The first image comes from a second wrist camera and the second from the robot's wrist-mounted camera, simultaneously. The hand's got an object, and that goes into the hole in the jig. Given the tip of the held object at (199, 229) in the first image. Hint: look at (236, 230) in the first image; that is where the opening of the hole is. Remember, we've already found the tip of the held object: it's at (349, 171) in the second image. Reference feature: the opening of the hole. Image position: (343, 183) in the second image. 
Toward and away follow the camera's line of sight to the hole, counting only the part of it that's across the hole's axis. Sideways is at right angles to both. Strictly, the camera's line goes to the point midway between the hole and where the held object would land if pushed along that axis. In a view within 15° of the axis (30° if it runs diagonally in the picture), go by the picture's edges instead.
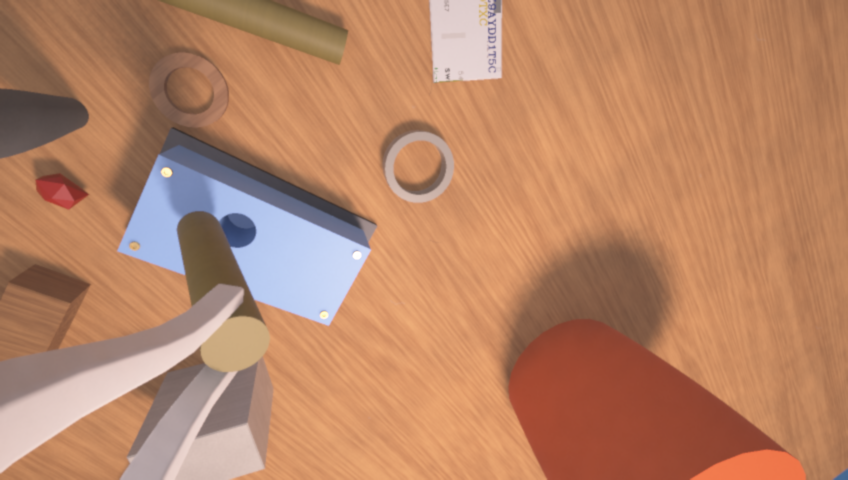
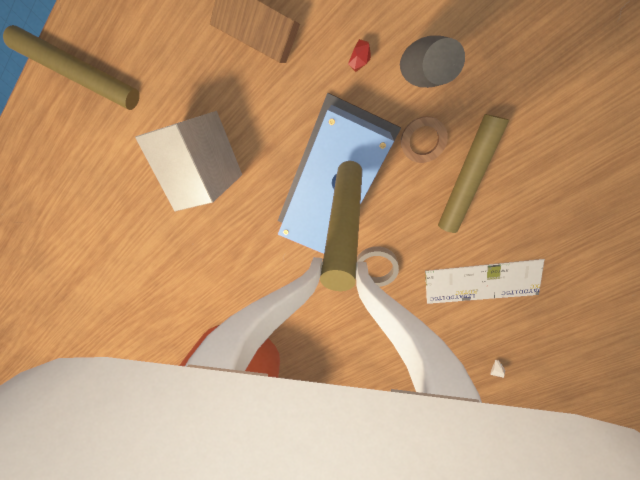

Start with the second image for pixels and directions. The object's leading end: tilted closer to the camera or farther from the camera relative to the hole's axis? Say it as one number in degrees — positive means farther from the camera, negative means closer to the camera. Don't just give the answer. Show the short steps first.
If it were straight, the object would be seen about 17° from end-on
It's seen about 34° from end-on
Its tail end leans 34 - 17 = 17° farther from the camera, so its leading end points closer to the camera
Answer: -17
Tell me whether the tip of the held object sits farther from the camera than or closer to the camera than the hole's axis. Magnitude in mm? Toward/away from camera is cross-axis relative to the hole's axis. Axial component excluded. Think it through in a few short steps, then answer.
The second image: leading end at (349, 171), hole at (343, 183)
The first image: leading end at (199, 229), hole at (236, 230)
Let g be the gap along the axis, d the offset away from the second image's camera, and s the offset to the right in the second image
s ≈ 3.5 mm
In the second image it looks -8.1 mm out along the axis: 0.33 g + 0.94 d - 0.02 s = -8.1
In the first image it looks 5.6 mm out along the axis: 0.35 g - 0.29 d - 0.89 s = 5.6
Solving: g = 13.8 mm, d = -13.4 mm
Answer: closer, 13.4 mm
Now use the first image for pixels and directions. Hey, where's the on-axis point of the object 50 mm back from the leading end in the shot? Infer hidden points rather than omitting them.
(215, 279)
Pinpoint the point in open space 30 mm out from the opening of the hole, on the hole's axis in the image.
(225, 254)
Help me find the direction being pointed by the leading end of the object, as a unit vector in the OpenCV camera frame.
[-0.53, -0.36, 0.77]
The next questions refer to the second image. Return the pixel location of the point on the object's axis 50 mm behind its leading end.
(344, 222)
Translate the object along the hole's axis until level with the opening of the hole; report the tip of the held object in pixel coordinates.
(350, 165)
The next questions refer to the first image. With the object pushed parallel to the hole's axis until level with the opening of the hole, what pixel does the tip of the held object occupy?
(206, 220)
